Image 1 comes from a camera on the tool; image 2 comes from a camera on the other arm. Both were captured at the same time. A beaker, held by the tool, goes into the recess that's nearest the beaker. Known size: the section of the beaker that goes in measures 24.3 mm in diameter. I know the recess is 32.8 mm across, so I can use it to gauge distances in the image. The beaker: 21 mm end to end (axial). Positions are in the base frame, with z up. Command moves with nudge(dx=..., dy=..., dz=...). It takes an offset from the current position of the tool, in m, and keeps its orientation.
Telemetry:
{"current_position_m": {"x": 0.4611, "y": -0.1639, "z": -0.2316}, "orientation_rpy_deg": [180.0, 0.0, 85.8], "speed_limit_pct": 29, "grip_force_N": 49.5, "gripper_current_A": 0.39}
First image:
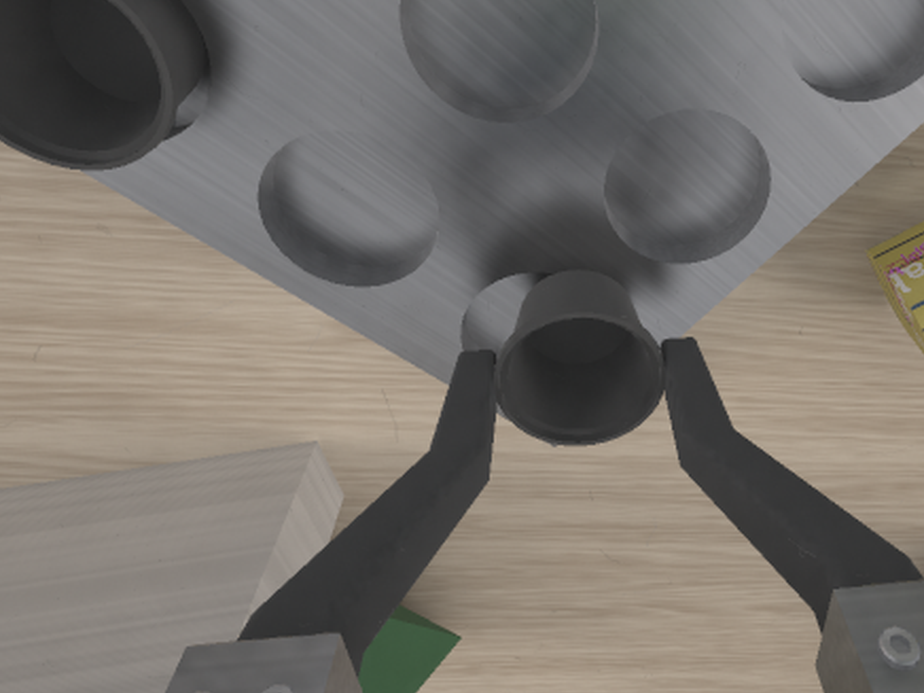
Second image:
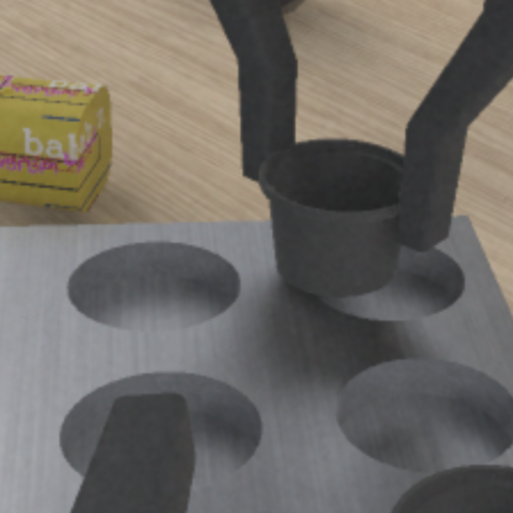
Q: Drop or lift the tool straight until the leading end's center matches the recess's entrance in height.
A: nudge(dx=0.0000, dy=0.0000, dz=-0.0014)

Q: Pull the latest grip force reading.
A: 49.5 N
